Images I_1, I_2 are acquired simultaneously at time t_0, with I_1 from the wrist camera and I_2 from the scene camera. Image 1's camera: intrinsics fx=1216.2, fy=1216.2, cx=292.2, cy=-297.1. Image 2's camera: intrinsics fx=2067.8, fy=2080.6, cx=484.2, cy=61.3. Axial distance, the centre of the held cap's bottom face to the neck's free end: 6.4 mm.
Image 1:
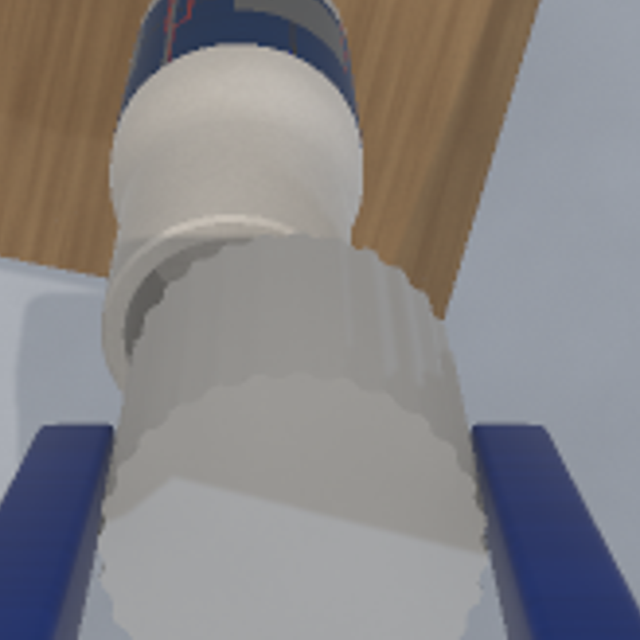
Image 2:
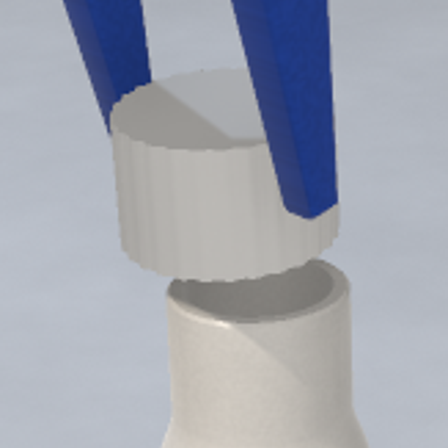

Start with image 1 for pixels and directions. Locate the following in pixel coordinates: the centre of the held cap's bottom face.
[292, 384]

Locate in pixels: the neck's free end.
[230, 335]

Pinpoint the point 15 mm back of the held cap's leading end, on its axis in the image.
[292, 507]

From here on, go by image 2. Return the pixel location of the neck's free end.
[258, 285]

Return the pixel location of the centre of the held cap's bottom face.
[230, 232]

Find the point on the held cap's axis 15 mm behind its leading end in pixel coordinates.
[224, 136]

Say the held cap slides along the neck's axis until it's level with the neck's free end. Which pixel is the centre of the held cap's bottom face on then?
[232, 273]

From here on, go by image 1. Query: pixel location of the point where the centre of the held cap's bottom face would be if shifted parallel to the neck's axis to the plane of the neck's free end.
[291, 338]

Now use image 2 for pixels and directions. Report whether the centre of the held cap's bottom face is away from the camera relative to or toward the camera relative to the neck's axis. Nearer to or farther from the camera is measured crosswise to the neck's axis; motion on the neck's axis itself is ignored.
Away

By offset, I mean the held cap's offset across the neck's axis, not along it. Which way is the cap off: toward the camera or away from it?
Away from the camera, 4.9 mm.

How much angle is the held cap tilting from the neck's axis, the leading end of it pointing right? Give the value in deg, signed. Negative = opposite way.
1

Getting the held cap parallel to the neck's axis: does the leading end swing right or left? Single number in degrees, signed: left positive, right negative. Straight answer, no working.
1

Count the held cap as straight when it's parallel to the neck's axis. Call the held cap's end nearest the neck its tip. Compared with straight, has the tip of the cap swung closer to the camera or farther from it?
farther

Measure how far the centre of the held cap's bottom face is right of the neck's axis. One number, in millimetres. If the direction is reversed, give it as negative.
-3.7

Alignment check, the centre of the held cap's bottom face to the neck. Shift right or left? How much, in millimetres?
Right, 3.7 mm
